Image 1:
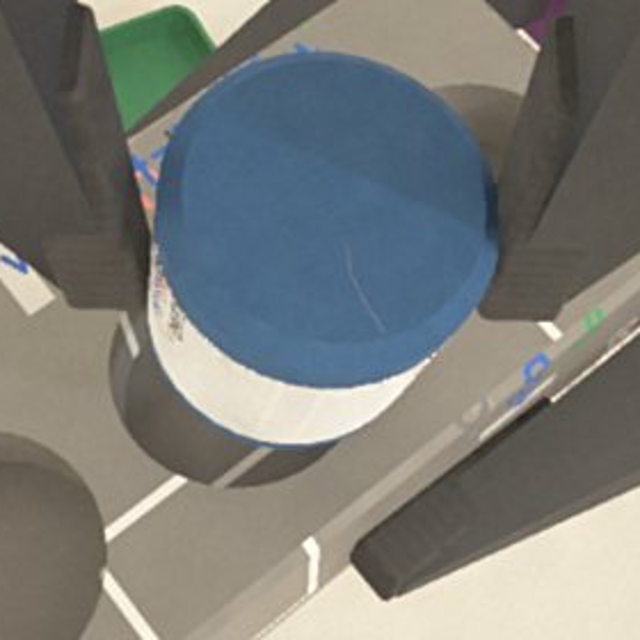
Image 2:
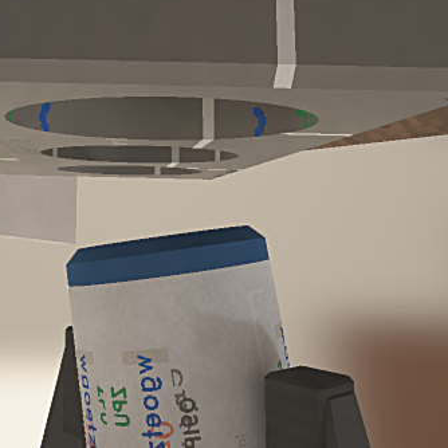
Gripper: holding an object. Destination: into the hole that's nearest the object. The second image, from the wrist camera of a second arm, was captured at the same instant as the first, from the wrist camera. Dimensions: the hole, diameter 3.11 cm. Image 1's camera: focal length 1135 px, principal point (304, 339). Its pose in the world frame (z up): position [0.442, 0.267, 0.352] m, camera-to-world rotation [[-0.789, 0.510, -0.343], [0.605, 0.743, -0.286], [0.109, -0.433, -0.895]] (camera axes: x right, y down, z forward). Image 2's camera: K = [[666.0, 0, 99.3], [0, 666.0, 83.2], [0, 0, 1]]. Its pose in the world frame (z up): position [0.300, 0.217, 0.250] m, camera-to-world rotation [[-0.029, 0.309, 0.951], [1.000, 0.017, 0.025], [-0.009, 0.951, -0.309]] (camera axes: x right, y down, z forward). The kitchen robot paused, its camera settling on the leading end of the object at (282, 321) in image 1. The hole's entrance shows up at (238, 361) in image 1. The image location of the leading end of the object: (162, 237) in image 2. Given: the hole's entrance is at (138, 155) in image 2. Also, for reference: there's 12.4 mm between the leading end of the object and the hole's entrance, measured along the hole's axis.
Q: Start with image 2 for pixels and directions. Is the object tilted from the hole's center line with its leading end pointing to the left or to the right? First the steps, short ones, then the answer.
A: Leading end at (162, 237)
20 mm back along its center line: (184, 382)
If it were straight, that would be at (161, 381)
The difference has a component of 22.9 px to the right
At about 7.12 px/mm, that's 22.9 / 7.12 = 3.2 mm
Its back end leans asin(3.2 / 20) = 9° that way, so its leading end points to the left
Answer: Left
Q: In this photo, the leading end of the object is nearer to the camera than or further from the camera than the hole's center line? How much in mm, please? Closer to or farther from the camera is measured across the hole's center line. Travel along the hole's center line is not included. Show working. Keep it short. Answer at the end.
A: Image 2: leading end at (162, 237), hole at (138, 155)
Image 1: leading end at (282, 321), hole at (238, 361)
Let g be the gap along the axis, d the offset away from image 2's camera, and s the offset to the right in image 2
s ≈ 3.8 mm
In image 2 it looks 12.0 mm out along the axis: 1.0 g + 0.09 d = 12.0
In image 1 it looks 5.4 mm across the axis (right is positive): -0.82 d + 0.57 s = 5.4
Solving: g = 12.4 mm, d = -3.9 mm
Answer: 3.9 mm nearer
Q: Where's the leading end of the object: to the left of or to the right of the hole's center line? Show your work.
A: Leading end at (162, 237), hole at (138, 155)
Gap along the axis ≈ 12.4 mm
Pushed straight in, it lands at (163, 153)
Its miss has a component of 24.4 px to the right
Scale that way ≈ 6.49 px/mm
Offset = 24.4 / 6.49 = 3.8 mm
Answer: Right
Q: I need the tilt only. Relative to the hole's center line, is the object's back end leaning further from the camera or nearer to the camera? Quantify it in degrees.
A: 3° nearer
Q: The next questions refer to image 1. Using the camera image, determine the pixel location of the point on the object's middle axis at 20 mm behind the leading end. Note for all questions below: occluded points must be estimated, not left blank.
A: (311, 254)
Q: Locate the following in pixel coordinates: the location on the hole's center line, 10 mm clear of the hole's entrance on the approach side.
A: (233, 329)
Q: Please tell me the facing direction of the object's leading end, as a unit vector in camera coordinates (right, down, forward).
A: [-0.15, 0.29, 0.94]
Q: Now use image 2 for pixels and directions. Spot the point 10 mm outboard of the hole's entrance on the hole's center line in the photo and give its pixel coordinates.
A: (137, 220)
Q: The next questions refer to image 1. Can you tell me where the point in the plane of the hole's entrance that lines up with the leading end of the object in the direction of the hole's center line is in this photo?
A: (283, 362)
